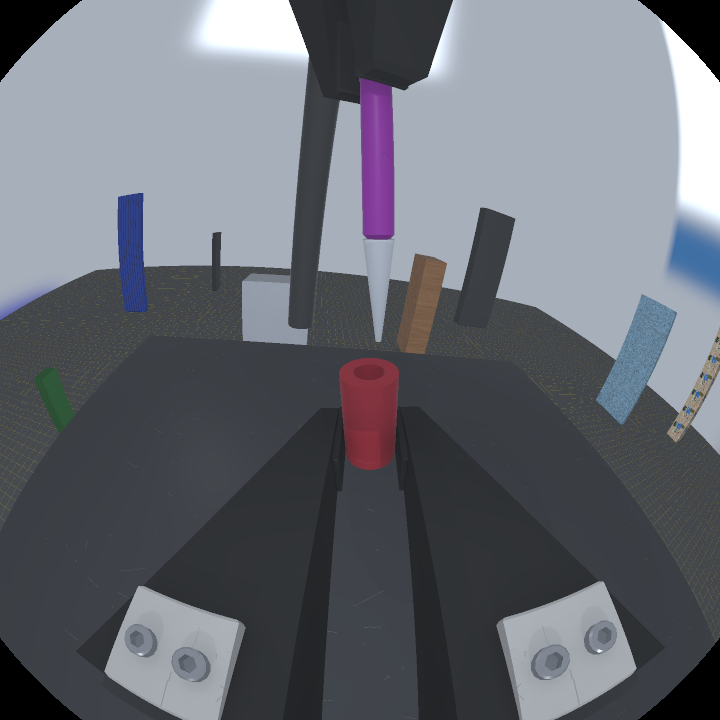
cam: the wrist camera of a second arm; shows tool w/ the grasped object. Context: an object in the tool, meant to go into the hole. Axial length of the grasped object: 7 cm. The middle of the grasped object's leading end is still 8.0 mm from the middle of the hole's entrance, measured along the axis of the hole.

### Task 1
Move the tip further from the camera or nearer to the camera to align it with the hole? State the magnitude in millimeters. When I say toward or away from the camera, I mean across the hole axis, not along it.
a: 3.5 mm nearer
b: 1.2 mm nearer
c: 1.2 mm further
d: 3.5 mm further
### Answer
b
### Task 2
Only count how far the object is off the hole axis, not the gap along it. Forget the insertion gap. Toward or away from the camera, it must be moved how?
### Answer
Toward the camera
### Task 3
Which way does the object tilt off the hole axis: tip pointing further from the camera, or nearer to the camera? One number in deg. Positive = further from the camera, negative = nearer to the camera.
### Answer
-1
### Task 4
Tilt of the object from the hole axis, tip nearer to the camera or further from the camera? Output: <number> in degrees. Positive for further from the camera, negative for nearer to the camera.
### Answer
-1
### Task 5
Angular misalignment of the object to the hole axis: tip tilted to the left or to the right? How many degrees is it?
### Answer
1 degree left
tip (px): (378, 340)
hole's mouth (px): (369, 371)
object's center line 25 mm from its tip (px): (378, 235)
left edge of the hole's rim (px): (353, 371)
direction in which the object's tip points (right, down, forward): [0.02, 0.89, 0.46]
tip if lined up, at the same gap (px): (368, 343)
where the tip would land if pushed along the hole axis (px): (378, 369)
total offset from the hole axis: 2.7 mm
